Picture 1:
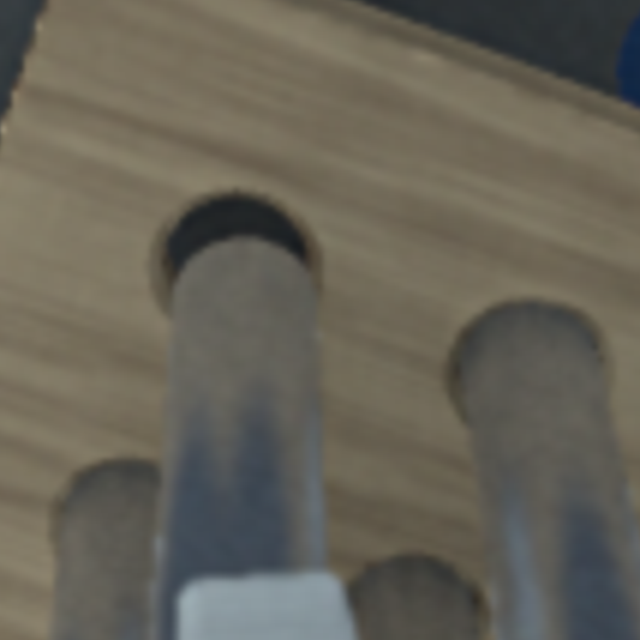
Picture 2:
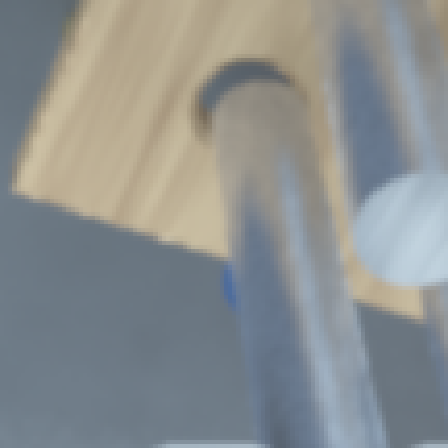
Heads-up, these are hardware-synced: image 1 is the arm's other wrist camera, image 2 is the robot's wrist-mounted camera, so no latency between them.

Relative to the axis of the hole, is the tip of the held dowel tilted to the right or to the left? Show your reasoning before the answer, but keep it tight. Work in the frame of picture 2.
Tip at [259, 123]
30 mm back along its center line: [298, 327]
If it were straight, that would be at [286, 327]
The difference has a component of 12.6 px to the right
At about 12.73 px/mm, that's 12.6 / 12.73 = 1.0 mm
Its back end leans asin(1.0 / 30) = 2° that way, so its tip points to the left
Final answer: left
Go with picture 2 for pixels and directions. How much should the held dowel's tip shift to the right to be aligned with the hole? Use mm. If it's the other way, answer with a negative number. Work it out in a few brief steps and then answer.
Tip at [259, 123], hole at [248, 110]
Gap along the axis ≈ 3.3 mm
Pushed straight in, it lands at [257, 105]
Its miss has a component of 9.4 px to the right
Scale that way ≈ 10.72 px/mm
Offset = 9.4 / 10.72 = 0.9 mm
Final answer: -0.9
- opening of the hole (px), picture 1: [235, 270]
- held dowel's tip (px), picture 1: [244, 304]
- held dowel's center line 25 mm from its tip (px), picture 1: [241, 523]
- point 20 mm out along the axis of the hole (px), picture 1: [232, 422]
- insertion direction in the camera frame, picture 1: [0.12, -0.59, 0.80]
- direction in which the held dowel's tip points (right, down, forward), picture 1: [0.12, -0.61, 0.78]
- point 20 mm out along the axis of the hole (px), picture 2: [263, 235]
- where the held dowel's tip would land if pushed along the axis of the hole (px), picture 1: [244, 281]
